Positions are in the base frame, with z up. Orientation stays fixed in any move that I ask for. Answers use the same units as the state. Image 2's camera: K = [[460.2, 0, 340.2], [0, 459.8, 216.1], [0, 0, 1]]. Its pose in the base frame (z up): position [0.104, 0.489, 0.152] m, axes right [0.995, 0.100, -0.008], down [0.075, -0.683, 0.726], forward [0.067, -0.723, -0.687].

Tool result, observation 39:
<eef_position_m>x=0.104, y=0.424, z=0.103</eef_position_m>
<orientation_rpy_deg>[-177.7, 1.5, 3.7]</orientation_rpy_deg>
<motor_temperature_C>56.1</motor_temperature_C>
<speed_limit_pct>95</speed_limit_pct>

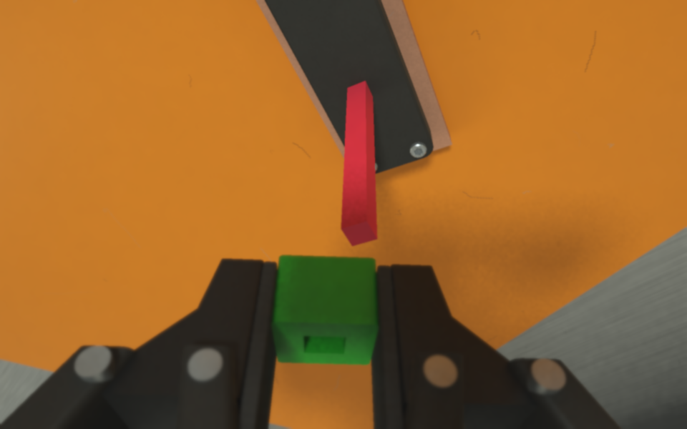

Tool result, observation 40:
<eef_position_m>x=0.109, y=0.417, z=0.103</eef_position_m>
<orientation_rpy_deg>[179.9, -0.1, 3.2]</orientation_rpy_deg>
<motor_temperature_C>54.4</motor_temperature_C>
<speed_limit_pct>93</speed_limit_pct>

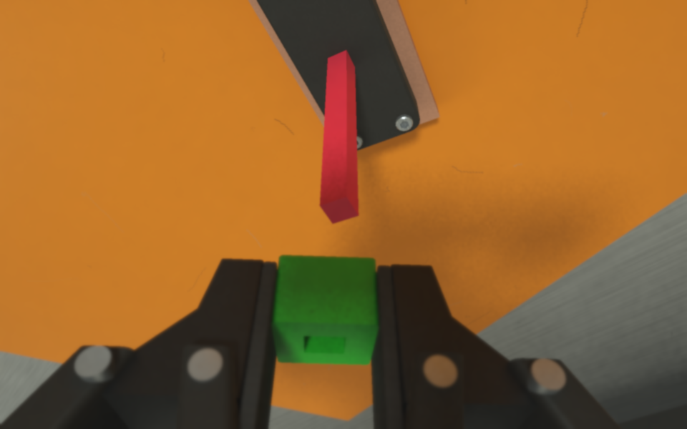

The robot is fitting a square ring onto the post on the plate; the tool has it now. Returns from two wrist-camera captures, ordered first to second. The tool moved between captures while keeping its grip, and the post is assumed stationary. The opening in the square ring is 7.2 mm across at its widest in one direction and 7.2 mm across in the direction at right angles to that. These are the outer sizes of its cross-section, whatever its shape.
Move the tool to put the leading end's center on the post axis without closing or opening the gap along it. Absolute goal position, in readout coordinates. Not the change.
x=0.111, y=0.419, z=0.103

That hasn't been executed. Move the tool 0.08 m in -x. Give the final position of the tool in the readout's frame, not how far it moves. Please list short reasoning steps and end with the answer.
Now at x=0.109, y=0.417, z=0.103
Move by x=-0.080, y=0.000, z=0.000
x: 0.109 - 0.080 = 0.029
y: 0.417 + 0.000 = 0.417
z: 0.103 + 0.000 = 0.103
Answer: x=0.029, y=0.417, z=0.103

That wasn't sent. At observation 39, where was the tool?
x=0.104, y=0.424, z=0.103
